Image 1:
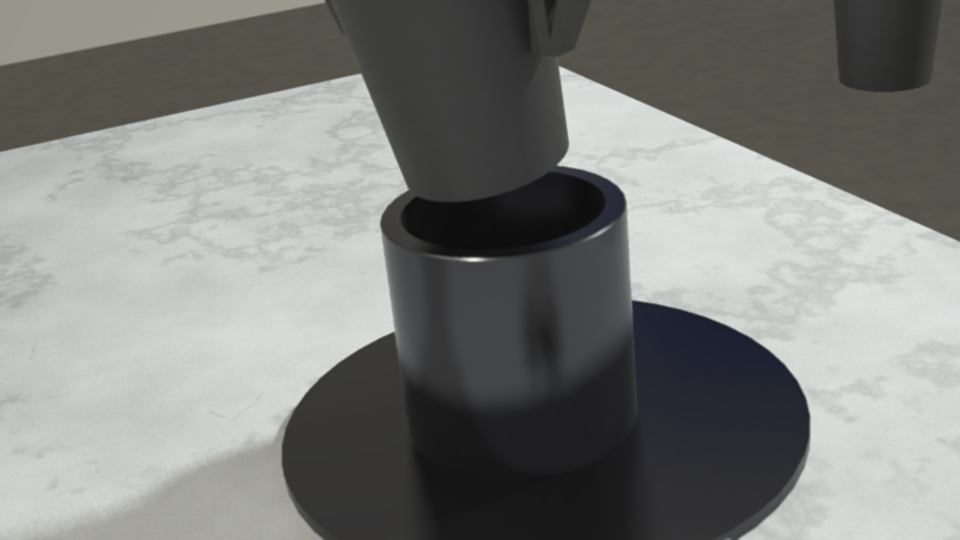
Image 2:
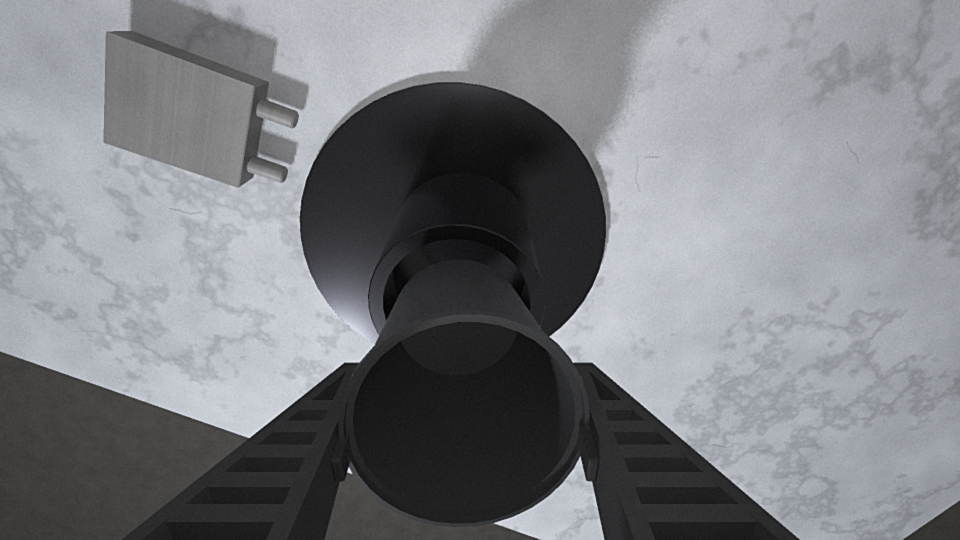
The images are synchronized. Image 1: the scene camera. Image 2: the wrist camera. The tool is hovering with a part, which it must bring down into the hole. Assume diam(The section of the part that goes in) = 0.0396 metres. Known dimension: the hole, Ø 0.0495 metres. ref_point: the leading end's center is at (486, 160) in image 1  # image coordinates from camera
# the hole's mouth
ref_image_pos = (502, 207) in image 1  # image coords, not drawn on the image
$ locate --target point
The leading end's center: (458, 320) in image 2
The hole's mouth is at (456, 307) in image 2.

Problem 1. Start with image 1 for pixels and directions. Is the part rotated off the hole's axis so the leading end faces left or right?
right
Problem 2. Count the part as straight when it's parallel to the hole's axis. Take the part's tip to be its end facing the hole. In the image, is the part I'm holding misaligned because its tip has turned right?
Yes
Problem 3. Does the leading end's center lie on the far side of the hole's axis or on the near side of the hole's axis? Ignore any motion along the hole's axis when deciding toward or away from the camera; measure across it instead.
near side
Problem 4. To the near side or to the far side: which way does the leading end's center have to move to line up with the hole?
far side
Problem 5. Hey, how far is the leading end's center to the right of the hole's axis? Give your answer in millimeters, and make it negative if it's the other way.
-2.7
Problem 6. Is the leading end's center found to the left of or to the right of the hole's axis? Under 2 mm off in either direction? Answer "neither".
left
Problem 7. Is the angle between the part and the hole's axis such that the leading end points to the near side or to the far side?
far side
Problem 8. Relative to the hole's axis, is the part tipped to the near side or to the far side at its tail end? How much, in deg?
near side, 4°
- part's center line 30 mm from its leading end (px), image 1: (454, 41)
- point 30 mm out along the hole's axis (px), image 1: (491, 86)
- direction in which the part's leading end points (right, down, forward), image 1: [0.24, 0.85, 0.47]
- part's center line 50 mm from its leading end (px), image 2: (465, 419)
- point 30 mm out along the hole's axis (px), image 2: (452, 363)
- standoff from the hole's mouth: 12.8 mm
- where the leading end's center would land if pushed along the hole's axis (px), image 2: (459, 299)
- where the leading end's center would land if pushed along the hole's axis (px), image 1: (491, 210)
